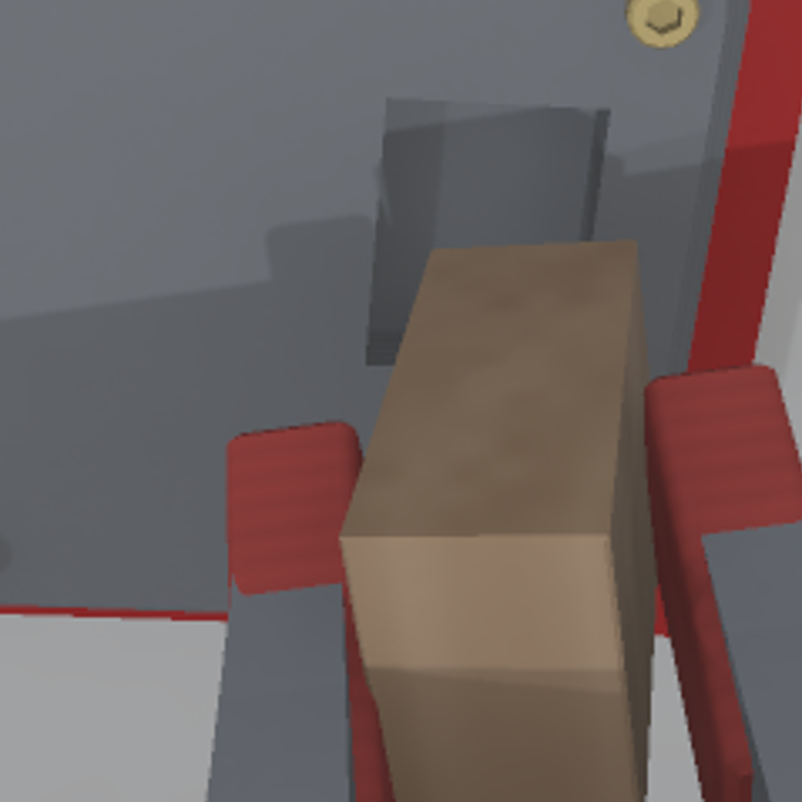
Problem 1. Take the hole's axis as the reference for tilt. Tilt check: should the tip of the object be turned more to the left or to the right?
left
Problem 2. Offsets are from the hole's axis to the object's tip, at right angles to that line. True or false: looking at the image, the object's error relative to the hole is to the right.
True
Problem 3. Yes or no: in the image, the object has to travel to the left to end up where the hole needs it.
Yes
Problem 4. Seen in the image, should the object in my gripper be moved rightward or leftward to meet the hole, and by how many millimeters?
Leftward, 2.3 mm
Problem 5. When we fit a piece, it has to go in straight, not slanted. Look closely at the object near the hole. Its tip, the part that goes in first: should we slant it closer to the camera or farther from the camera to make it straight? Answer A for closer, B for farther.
A
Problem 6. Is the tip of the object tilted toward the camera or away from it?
away
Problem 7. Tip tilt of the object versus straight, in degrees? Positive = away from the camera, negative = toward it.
+4°
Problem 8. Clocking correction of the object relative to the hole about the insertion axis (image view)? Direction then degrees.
CW 13 deg
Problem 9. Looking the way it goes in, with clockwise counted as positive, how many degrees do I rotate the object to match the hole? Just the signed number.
+13
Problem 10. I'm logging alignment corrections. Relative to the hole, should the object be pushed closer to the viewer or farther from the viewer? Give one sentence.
It should be pushed closer to the viewer.
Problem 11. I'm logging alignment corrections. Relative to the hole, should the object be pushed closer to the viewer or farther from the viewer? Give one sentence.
It should be pushed closer to the viewer.
